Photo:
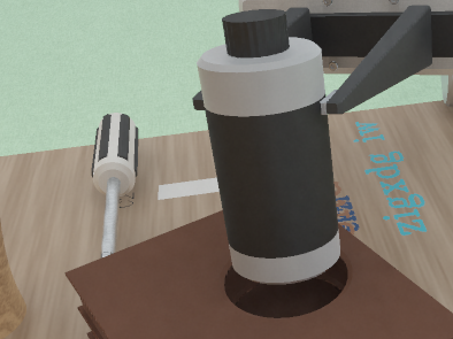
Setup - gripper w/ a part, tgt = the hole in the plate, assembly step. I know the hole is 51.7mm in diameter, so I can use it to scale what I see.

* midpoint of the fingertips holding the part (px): (263, 107)

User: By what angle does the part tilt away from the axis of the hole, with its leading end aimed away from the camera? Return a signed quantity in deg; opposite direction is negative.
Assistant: -9

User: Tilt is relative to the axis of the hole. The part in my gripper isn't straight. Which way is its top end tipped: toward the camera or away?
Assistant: Away from the camera.
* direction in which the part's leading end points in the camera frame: [0.08, 0.87, 0.49]
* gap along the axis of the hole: 6 mm
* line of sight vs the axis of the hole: 52°

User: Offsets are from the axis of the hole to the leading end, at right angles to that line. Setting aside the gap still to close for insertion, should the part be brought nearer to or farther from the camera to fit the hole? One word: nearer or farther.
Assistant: nearer
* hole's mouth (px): (285, 274)
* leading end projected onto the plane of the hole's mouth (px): (288, 271)

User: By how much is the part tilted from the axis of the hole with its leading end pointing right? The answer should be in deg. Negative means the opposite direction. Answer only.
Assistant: 0
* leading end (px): (287, 259)
